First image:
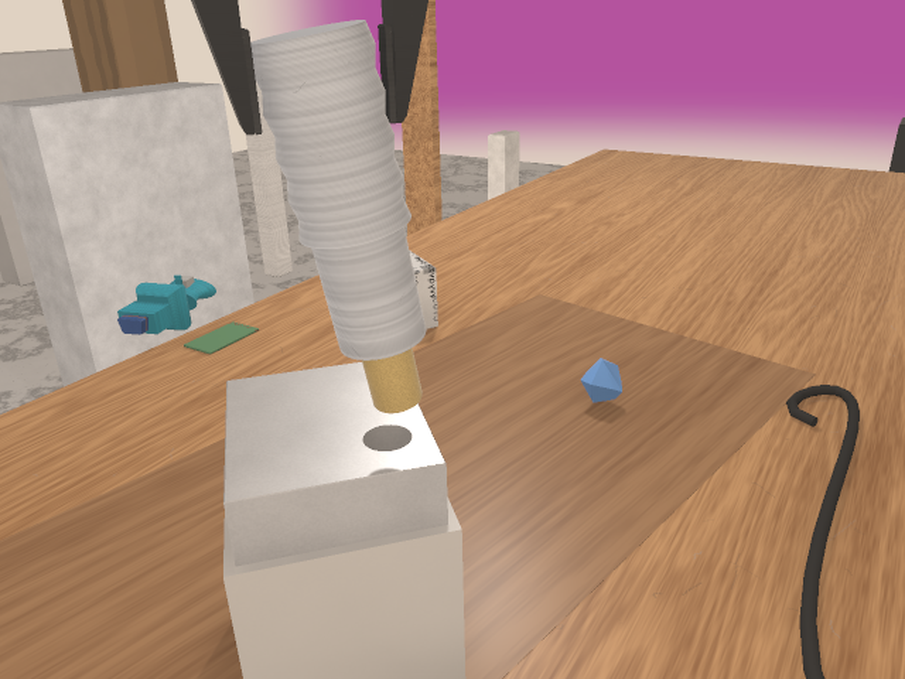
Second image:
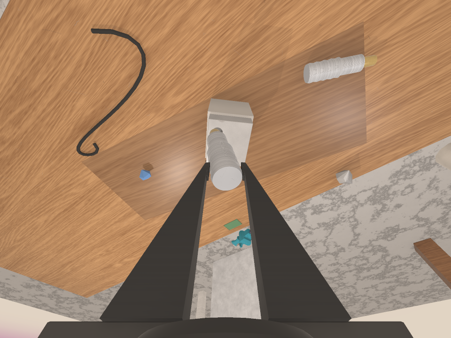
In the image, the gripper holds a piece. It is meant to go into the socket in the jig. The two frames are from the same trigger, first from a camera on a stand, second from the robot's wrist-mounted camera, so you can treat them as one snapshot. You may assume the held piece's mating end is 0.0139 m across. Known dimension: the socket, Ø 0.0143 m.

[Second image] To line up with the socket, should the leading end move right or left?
right
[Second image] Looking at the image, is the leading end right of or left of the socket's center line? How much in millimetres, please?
left, 3.2 mm
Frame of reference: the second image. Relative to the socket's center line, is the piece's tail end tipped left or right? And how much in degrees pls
right, 9°
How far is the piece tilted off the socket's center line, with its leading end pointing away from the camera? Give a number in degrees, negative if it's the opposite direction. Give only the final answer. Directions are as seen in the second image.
1
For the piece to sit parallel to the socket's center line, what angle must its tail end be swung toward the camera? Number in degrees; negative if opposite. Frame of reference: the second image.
-1
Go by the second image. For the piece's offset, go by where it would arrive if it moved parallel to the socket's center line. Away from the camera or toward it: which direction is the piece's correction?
Away from the camera.
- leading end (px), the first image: (398, 399)
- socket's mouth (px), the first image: (387, 437)
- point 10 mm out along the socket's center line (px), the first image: (385, 407)
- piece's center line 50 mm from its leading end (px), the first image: (356, 230)
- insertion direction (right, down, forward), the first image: [0.02, 0.91, 0.41]
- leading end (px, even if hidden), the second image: (214, 133)
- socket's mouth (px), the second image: (217, 132)
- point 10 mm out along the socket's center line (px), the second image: (217, 135)
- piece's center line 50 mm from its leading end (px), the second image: (220, 152)
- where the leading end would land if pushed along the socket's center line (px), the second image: (215, 129)
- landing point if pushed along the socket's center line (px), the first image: (401, 443)
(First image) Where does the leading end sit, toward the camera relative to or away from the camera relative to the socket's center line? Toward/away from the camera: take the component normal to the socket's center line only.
toward
